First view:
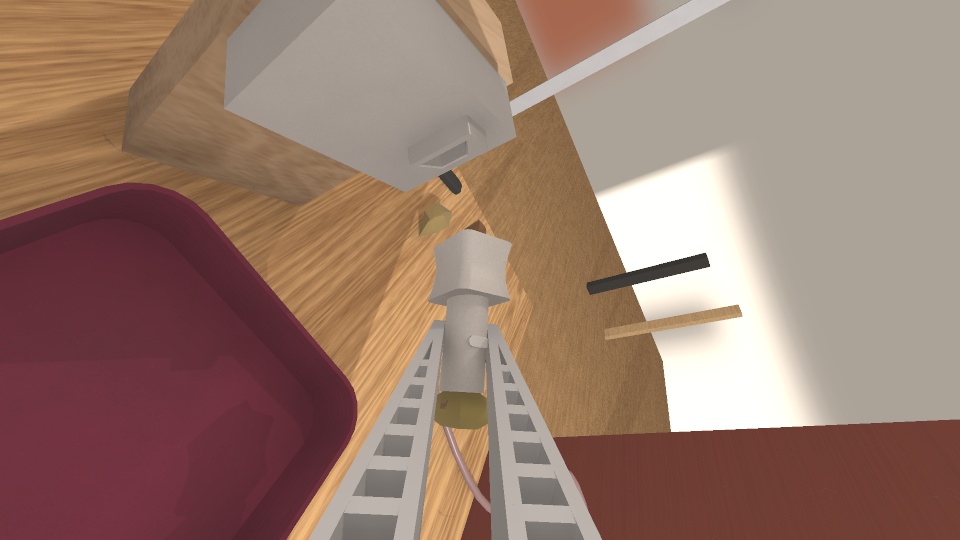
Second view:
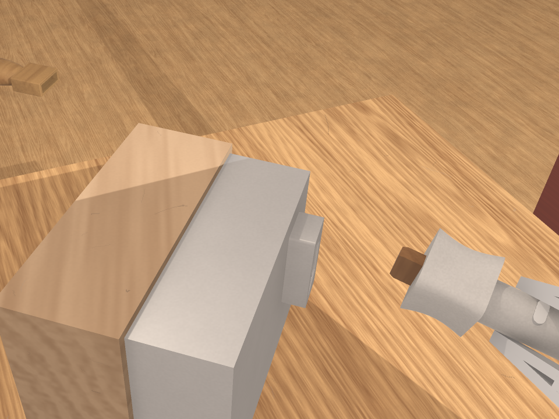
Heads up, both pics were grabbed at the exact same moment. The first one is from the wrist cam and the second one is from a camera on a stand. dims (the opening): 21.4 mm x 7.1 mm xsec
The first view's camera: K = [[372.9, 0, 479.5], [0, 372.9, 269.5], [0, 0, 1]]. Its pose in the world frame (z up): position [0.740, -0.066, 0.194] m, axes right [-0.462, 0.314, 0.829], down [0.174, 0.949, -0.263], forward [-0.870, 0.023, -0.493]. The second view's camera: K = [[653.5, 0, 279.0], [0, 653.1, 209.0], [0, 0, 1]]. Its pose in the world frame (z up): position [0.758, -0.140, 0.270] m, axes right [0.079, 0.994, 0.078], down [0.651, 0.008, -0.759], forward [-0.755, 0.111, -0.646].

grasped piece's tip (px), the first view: [472, 228]
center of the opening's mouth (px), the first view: [448, 158]
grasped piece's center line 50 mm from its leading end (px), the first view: [463, 358]
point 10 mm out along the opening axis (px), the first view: [451, 181]
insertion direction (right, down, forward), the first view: [-0.14, -0.95, 0.27]
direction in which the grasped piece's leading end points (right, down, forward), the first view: [0.06, -0.94, 0.33]
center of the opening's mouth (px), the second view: [314, 263]
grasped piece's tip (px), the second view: [396, 258]
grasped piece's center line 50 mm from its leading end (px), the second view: [545, 328]
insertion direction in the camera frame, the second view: [-0.96, -0.22, 0.15]
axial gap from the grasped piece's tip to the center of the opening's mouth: 25 mm
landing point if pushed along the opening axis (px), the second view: [322, 240]
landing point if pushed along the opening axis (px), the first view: [464, 172]
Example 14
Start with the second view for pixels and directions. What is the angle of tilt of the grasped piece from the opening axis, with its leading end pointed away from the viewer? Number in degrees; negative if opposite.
1
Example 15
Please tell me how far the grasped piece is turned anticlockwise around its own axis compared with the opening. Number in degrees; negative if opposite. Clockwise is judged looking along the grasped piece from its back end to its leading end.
23
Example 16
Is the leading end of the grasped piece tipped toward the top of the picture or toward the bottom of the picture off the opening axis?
up
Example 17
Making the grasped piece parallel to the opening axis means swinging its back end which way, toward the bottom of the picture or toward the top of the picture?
up
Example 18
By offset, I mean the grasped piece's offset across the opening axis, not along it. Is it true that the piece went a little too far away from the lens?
Yes
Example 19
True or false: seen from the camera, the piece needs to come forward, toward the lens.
True
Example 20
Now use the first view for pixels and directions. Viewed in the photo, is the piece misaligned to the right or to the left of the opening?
Right
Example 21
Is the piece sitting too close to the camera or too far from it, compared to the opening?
Too far
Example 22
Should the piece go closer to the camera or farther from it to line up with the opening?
Closer
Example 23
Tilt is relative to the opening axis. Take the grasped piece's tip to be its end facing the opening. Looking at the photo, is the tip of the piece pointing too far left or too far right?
It's pointing too far right.
